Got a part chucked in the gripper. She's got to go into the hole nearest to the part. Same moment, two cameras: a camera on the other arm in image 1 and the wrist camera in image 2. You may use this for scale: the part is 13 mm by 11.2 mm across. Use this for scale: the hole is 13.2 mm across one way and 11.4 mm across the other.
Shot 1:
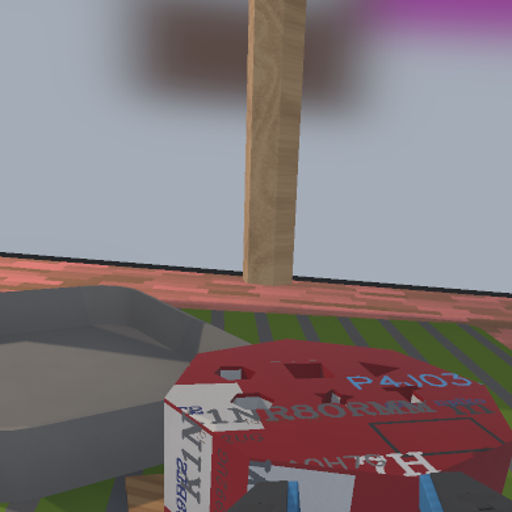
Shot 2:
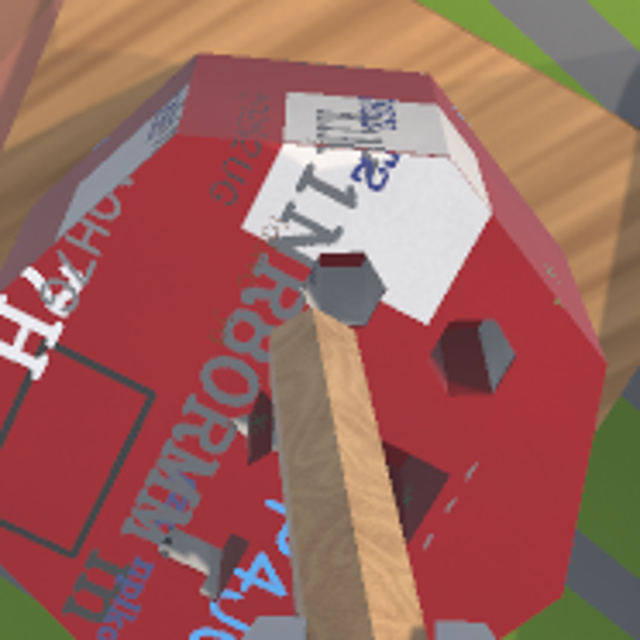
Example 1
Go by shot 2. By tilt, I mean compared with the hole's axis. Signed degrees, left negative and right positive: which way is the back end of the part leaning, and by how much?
+3.6°
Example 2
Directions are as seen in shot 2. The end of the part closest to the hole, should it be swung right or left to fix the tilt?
It should be swung right.
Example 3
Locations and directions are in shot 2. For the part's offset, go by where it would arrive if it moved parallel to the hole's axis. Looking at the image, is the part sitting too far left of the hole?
Yes
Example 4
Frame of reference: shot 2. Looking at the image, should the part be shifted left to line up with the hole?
No
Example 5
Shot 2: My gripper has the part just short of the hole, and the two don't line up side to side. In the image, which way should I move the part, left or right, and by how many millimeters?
Right, 5 mm
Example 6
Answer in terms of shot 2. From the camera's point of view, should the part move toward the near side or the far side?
Toward the far side.
